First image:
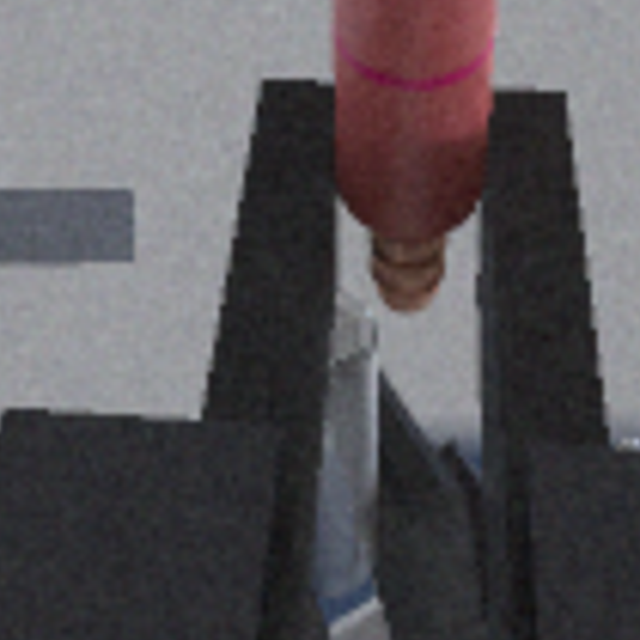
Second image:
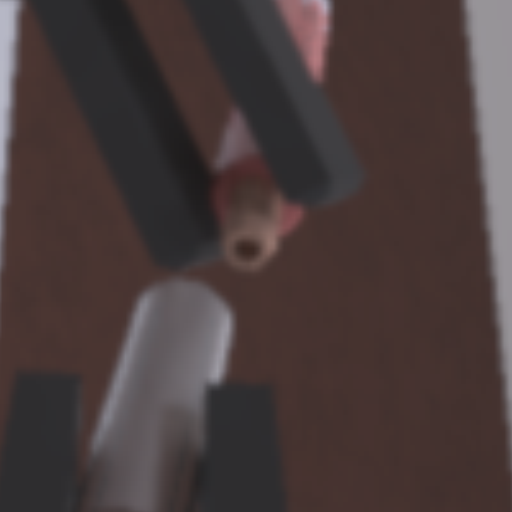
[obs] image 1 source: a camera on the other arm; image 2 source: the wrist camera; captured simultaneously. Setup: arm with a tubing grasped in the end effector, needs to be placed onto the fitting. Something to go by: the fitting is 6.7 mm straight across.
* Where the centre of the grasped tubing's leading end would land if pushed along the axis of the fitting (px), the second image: (193, 283)
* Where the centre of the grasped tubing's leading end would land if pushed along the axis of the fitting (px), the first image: (317, 273)
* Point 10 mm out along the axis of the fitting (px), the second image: (239, 285)
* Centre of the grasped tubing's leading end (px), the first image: (319, 332)
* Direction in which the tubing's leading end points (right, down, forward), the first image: [-0.07, -0.71, -0.70]
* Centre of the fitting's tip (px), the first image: (406, 287)
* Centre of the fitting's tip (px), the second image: (246, 249)
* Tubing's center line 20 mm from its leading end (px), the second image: (161, 405)
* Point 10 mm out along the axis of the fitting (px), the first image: (405, 345)
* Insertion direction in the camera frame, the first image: [-0.07, -0.71, -0.70]
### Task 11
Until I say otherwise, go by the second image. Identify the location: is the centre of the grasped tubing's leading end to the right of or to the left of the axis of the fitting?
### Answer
Left
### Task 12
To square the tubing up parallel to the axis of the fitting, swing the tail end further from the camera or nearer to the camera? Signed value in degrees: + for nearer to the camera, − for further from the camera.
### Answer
0.0
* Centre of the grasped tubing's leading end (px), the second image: (183, 320)
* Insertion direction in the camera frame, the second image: [0.28, -0.35, 0.89]
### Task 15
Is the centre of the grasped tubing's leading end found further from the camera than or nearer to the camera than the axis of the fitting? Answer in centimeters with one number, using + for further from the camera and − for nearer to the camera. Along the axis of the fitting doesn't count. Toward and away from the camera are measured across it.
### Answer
0.61
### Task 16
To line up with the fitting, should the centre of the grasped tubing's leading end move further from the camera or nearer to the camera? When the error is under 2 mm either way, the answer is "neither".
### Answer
Nearer
